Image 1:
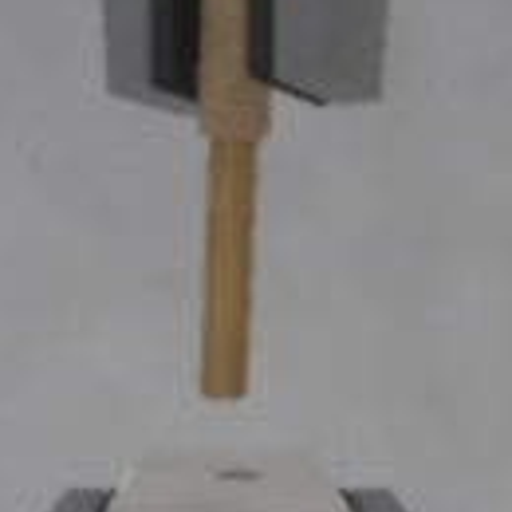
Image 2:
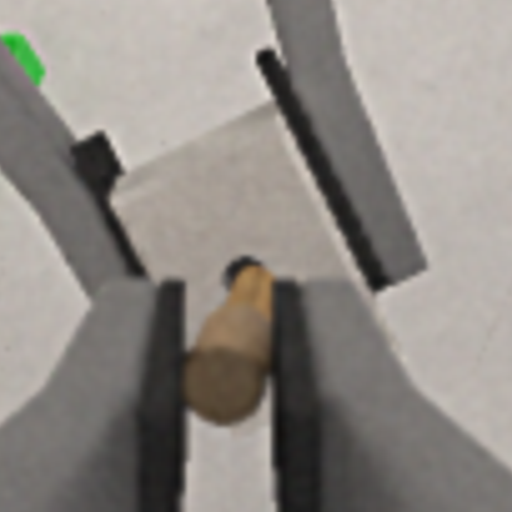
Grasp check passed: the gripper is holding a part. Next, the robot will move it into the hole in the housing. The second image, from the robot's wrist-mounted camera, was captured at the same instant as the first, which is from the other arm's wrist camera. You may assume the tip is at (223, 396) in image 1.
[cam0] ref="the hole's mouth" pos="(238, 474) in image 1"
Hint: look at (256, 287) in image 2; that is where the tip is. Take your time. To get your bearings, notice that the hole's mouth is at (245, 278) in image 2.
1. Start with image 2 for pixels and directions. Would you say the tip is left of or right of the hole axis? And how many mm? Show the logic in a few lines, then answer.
Tip at (256, 287), hole at (245, 278)
Gap along the axis ≈ 8.4 mm
Pushed straight in, it lands at (255, 268)
Its miss has a component of 10.6 px right
Scale that way ≈ 8.41 px/mm
Offset = 10.6 / 8.41 = 1.3 mm
Answer: right, 1.3 mm
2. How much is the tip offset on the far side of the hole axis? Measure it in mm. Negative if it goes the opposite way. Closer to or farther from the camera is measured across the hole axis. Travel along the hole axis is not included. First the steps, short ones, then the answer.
Image 2: tip at (256, 287), hole at (245, 278)
Image 1: tip at (223, 396), hole at (238, 474)
Let g be the gap along the axis, d the offset away from image 2's camera, and s the offset to the right in image 2
s ≈ 1.3 mm
In image 2 it looks 1.1 mm out along the axis: 0.26 g + 0.96 d - 0.01 s = 1.1
In image 1 it looks 8.2 mm out along the axis: 0.99 g + 0.15 d + 0.06 s = 8.2
Solving: g = 8.4 mm, d = -1.1 mm
Answer: -1.1
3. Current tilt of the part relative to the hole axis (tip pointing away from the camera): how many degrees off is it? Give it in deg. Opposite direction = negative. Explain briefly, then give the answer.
Tip at (256, 287)
30 mm back along its center line: (234, 350)
If it were straight, that would be at (263, 377)
The difference has a component of 27.6 px closer to the camera
At about 10.54 px/mm, that's 27.6 / 10.54 = 2.6 mm
Its tail end leans asin(2.6 / 30) = 5° that way, so its tip points farther from the camera
Answer: 5
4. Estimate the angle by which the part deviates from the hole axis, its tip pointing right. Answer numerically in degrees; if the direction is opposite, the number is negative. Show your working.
Tip at (256, 287)
30 mm back along its center line: (234, 350)
If it were straight, that would be at (263, 377)
The difference has a component of 27.3 px left
At about 10.98 px/mm, that's 27.3 / 10.98 = 2.5 mm
Its tail end leans asin(2.5 / 30) = 5° that way, so its tip points right
Answer: 5
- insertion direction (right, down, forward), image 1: [0.00, 1.00, 0.09]
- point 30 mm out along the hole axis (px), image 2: (248, 360)
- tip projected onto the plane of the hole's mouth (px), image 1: (223, 475)
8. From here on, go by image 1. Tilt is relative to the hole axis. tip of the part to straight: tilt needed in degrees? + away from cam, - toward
-6°
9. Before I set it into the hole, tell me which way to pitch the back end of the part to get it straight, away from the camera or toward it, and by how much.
Away from the camera by 6°
